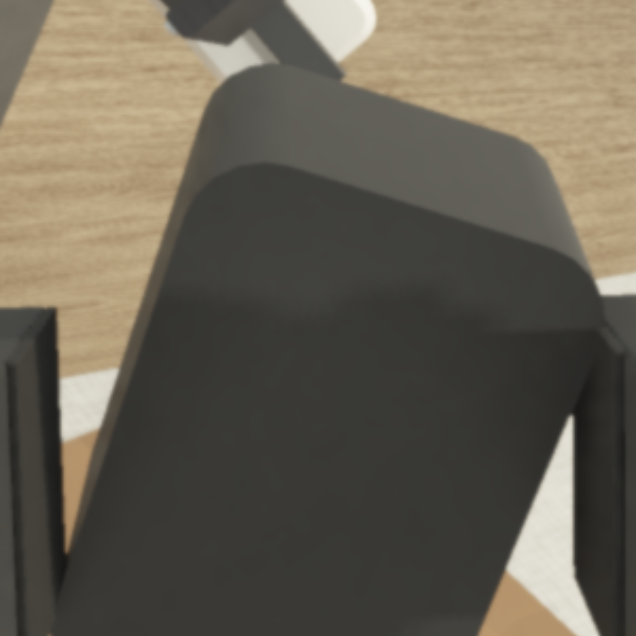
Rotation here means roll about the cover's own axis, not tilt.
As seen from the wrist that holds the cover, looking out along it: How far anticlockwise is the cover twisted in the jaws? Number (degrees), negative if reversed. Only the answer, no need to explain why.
-19.5

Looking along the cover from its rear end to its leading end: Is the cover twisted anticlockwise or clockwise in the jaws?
clockwise

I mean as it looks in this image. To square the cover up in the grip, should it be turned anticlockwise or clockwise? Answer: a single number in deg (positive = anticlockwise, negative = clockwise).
19.5

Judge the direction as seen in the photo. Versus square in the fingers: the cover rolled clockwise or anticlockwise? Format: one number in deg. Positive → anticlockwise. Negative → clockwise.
-19.5
